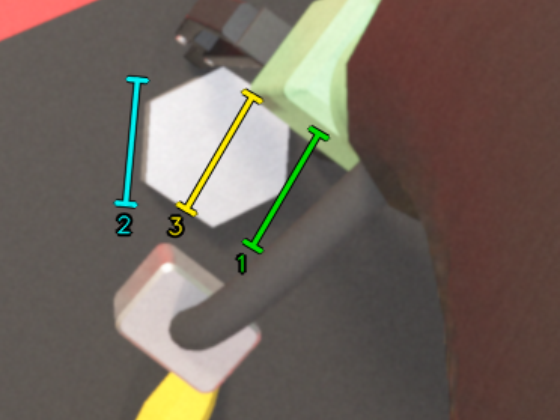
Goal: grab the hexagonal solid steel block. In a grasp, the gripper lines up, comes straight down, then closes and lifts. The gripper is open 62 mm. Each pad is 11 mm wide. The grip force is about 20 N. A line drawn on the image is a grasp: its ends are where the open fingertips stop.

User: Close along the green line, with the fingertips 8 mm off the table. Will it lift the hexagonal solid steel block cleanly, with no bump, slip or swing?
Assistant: No
